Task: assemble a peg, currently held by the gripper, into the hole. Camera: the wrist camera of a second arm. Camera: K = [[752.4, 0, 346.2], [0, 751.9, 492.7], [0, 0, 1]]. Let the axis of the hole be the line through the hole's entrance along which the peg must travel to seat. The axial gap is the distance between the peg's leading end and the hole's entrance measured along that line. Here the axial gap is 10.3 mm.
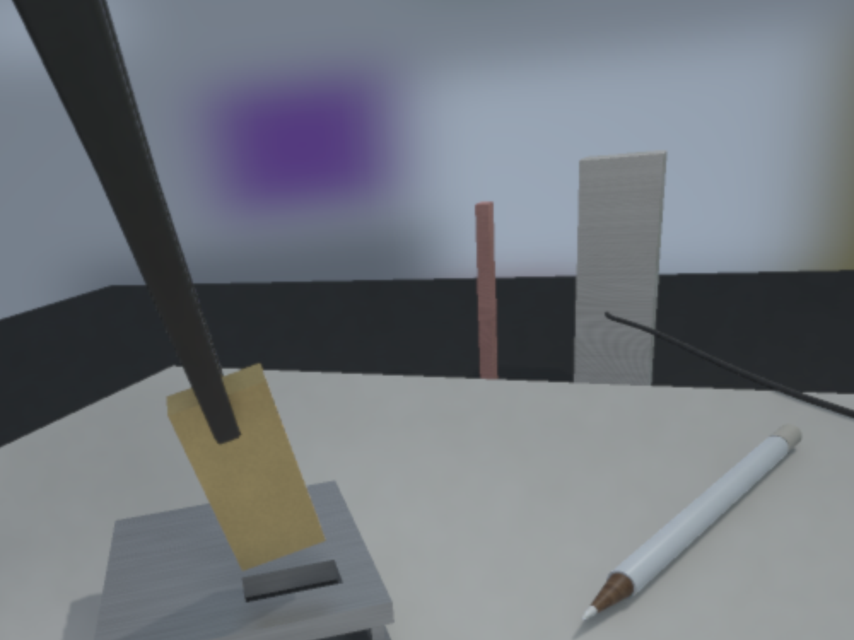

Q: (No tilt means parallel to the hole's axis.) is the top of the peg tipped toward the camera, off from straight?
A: yes
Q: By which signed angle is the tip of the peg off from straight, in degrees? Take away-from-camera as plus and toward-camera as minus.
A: +10°
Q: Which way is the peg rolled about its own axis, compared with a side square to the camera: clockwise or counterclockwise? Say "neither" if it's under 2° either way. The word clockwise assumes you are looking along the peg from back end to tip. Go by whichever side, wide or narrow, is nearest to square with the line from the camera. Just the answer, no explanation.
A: clockwise
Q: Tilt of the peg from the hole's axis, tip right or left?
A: right
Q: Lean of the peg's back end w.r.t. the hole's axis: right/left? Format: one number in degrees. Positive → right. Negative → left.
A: -11
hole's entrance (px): (291, 580)
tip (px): (281, 544)
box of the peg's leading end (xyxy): [238, 519, 325, 571]
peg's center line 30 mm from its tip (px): (238, 444)
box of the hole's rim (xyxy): [241, 559, 343, 602]
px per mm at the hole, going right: 4.1
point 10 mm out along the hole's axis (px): (285, 545)
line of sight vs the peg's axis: 52°
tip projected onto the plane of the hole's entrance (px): (287, 580)
